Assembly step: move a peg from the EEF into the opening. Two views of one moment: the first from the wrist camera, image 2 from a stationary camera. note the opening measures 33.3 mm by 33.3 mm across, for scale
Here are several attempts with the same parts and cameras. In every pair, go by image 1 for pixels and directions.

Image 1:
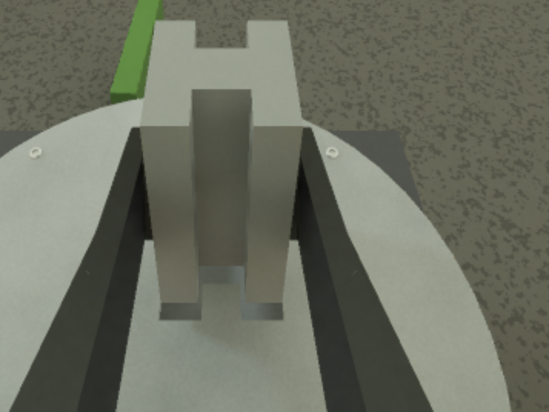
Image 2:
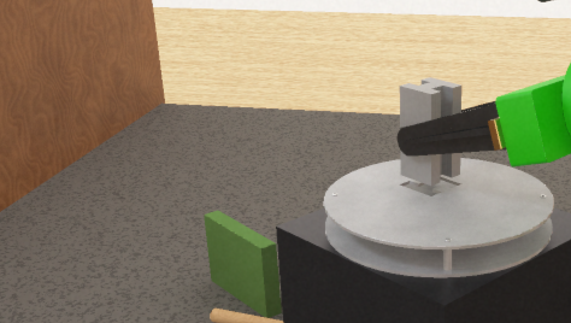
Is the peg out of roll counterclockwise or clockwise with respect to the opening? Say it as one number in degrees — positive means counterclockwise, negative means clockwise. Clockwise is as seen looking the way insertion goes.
0.0
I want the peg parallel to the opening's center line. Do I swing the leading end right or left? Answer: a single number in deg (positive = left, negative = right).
0.0
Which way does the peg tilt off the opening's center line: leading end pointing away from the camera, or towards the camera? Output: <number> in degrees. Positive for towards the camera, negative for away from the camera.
0.0
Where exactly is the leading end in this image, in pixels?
[221, 243]
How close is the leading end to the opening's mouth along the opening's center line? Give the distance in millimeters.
7.7 mm

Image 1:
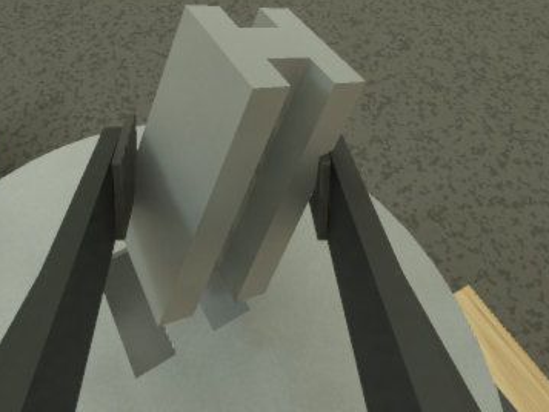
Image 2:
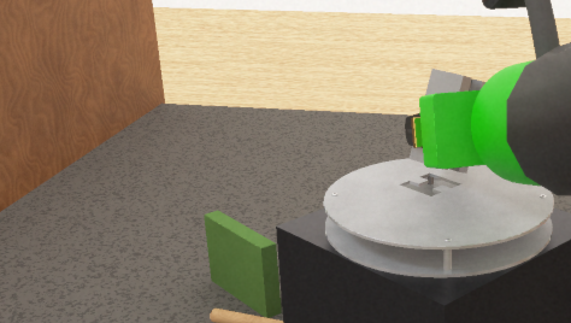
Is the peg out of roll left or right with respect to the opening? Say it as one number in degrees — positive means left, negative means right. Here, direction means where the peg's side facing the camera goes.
1.6
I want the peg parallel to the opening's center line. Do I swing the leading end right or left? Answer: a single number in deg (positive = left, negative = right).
-20.2
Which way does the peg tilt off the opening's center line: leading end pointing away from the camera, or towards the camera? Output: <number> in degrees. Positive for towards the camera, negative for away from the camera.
8.1
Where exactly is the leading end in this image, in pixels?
[188, 255]
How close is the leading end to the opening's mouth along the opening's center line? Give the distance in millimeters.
13.7 mm
